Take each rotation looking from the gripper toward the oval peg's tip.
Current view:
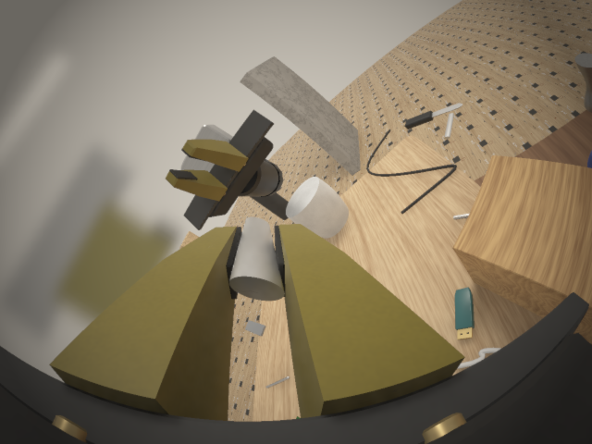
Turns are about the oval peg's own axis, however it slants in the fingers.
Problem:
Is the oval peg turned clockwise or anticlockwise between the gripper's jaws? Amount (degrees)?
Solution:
clockwise, 19°

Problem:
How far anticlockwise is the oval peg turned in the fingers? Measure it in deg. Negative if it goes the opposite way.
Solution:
-19
